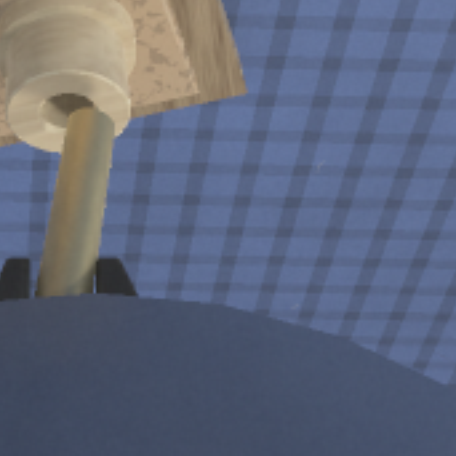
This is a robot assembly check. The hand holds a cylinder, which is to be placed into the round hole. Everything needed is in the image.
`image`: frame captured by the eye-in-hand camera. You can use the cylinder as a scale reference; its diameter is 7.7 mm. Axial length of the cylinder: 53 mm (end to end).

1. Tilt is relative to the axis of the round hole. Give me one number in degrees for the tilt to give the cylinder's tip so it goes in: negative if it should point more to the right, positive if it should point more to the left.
+10°
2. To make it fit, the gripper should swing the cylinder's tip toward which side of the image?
Left
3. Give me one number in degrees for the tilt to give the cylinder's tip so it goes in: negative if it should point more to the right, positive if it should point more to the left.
+10°
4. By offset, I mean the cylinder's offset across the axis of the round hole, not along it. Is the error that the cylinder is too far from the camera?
No
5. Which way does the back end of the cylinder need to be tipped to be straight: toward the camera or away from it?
The back end needs to be tipped away from the camera.
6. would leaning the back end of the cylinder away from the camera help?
yes
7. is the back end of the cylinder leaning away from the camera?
no
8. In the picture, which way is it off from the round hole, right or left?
right
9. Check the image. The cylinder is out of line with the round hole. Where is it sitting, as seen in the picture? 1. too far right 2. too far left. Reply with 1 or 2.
1
